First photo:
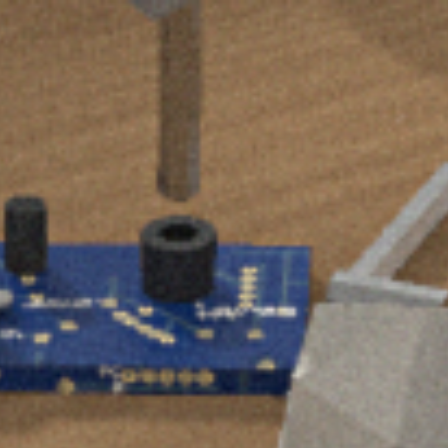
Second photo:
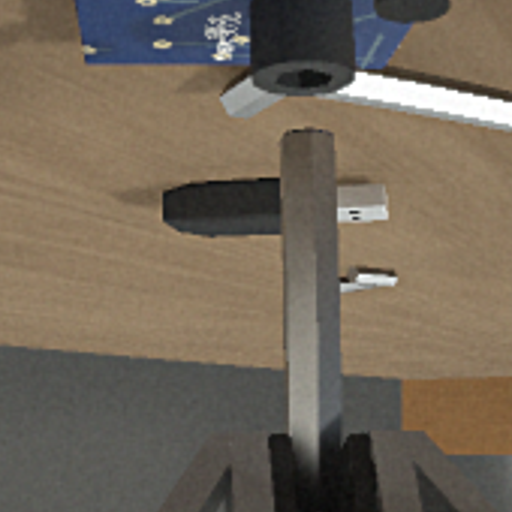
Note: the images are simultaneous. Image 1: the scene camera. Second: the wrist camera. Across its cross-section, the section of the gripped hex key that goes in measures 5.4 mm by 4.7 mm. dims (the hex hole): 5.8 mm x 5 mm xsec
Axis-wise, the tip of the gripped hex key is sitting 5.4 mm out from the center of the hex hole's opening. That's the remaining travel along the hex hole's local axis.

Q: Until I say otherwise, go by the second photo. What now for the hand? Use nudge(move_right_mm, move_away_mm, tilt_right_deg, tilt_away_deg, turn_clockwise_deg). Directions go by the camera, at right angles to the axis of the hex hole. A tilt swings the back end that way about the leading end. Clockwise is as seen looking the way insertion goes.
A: nudge(0.0, 0.0, 0, -1, 0)
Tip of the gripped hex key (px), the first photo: [178, 193]
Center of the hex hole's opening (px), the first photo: [178, 232]
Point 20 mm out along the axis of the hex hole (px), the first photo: [178, 84]
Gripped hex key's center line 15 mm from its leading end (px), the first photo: [180, 81]
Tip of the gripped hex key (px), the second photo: [306, 134]
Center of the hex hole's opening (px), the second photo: [304, 79]
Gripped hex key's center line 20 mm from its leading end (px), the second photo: [312, 356]
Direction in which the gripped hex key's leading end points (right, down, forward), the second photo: [0.00, -1.00, 0.08]
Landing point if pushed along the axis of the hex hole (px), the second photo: [304, 79]
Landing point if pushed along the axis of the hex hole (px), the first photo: [178, 232]
